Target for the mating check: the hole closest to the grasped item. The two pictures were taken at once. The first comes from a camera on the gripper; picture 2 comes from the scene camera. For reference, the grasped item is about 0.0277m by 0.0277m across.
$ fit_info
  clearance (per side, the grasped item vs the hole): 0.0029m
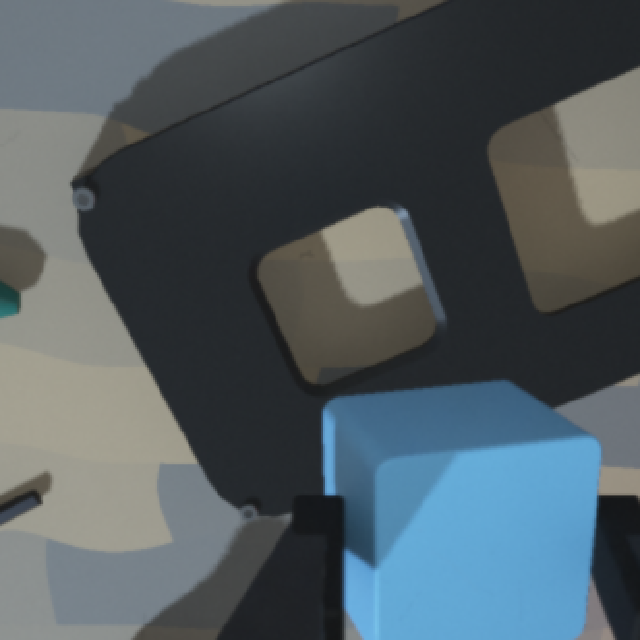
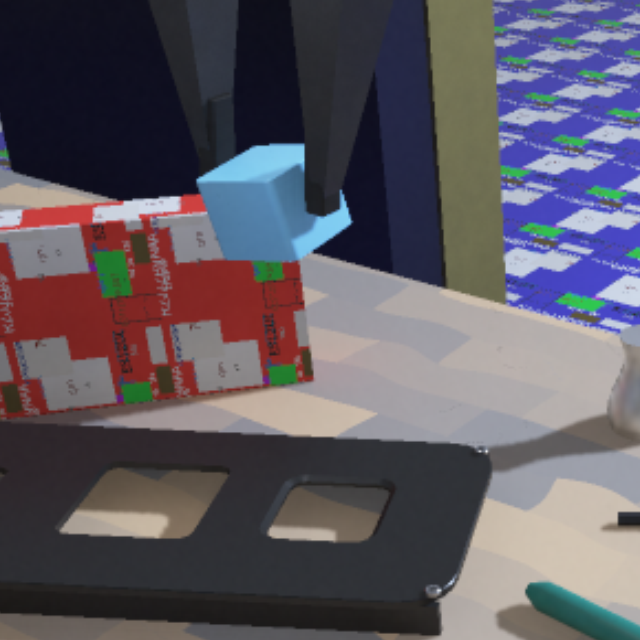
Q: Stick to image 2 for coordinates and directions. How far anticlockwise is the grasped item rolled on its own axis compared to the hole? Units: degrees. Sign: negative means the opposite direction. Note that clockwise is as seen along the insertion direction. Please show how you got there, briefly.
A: Across its leading end, its midline runs from [258, 261] to [318, 221]
Matched to the hole, that would run from [274, 260] to [302, 222]
So it's rolled about 22° clockwise
Final answer: -22
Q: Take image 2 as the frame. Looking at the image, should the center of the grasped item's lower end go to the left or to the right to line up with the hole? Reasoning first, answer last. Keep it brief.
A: Leading end at [288, 240], hole at [329, 507]
Gap along the axis ≈ 92.5 mm
Pushed straight in, it lands at [323, 508]
Its miss has a component of 5.9 px to the left
Scale that way ≈ 3.2 px/mm
Offset = 5.9 / 3.2 = 1.8 mm
Final answer: right
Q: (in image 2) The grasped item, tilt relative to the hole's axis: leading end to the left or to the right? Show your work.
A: Leading end at [288, 240]
20 mm back along its center line: [266, 175]
If it were straight, that would be at [280, 174]
The difference has a component of 13.9 px to the left
At about 3.69 px/mm, that's 13.9 / 3.69 = 3.8 mm
Its back end leans asin(3.8 / 20) = 11° that way, so its leading end points to the right
Final answer: right
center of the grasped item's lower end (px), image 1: [420, 484]
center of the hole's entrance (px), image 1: [349, 302]
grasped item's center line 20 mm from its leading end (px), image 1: [475, 544]
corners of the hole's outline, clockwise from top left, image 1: [249, 262], [393, 200], [444, 340], [310, 395]
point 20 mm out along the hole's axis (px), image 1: [359, 330]
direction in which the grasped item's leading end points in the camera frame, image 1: [-0.27, -0.40, 0.88]
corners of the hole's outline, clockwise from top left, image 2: [293, 477], [393, 482], [367, 539], [261, 534]
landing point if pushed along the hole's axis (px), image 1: [354, 295]
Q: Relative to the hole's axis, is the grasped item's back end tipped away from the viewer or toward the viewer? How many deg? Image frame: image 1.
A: toward, 1°
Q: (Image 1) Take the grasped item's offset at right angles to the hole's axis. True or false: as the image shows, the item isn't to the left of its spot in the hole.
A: True
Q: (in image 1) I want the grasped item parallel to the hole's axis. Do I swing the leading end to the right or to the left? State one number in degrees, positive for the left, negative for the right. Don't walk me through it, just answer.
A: -11
